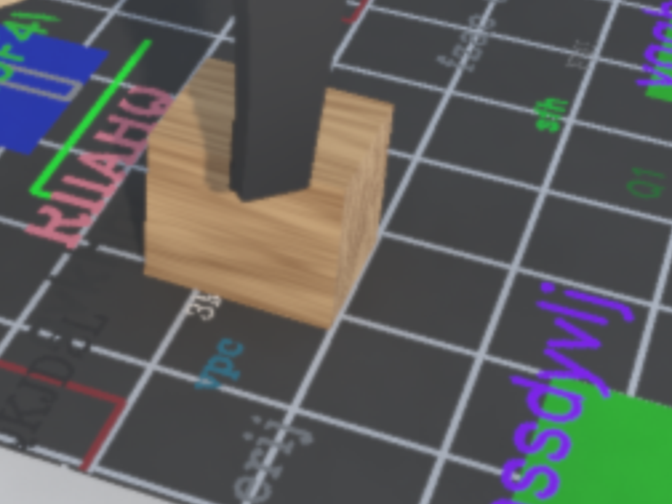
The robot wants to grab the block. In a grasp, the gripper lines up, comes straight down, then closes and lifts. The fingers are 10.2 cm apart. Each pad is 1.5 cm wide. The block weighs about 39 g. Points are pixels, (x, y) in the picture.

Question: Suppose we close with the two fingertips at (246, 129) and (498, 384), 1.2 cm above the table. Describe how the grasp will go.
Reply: It slips out as the fingers close.
